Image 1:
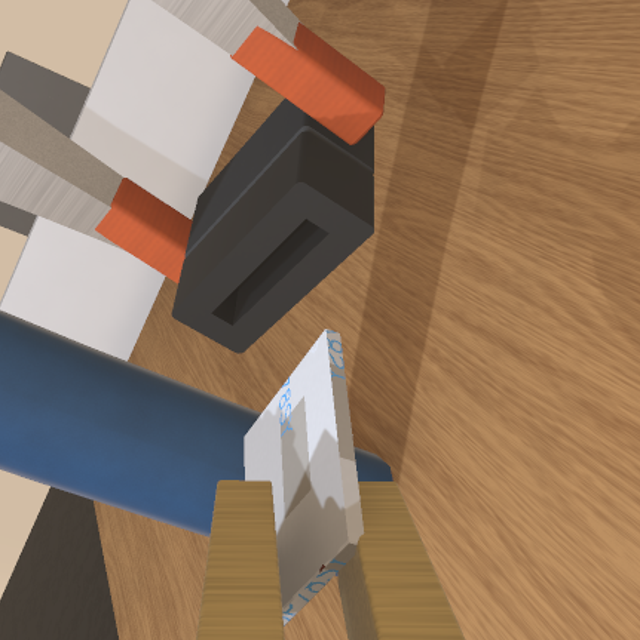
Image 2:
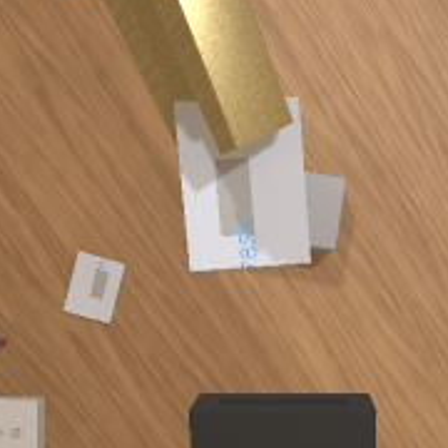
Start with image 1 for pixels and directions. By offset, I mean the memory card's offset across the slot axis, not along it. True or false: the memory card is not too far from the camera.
True
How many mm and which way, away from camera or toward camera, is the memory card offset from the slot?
4.4 mm toward the camera.
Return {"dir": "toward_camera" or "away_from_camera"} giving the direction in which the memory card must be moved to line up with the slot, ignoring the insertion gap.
{"dir": "away_from_camera"}
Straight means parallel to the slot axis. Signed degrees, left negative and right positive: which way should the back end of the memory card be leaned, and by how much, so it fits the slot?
-6°
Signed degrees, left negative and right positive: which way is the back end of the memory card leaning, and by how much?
+6°
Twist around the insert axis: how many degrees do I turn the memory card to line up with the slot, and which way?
9°, clockwise
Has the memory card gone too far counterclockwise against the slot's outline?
Yes
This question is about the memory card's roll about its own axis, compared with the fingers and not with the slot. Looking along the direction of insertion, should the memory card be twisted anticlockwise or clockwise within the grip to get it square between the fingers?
anticlockwise
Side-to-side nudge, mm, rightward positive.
-5.0 mm
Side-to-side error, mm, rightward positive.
5.0 mm
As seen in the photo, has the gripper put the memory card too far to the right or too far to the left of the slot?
It has put it too far to the right.
